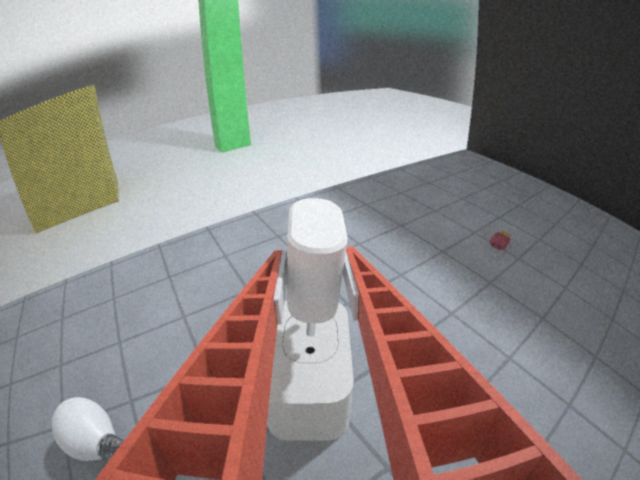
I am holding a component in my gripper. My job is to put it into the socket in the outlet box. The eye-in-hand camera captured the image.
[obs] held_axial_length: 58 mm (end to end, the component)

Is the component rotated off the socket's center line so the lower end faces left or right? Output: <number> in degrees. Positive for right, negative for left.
-5
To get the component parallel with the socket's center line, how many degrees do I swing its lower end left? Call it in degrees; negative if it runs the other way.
-5
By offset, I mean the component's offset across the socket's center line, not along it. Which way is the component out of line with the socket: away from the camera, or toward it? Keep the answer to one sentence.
It is out of line away from the camera.
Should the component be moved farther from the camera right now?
No
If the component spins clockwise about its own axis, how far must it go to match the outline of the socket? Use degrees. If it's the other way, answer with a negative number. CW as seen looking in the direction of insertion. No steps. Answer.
2
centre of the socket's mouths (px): (310, 335)
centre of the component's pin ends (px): (310, 319)
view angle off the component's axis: 42°
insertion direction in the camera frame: [0.03, 0.83, 0.56]
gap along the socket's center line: 0.96 cm
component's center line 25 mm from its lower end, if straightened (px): (307, 282)
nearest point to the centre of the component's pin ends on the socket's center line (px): (309, 323)
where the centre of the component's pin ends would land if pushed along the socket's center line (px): (310, 331)
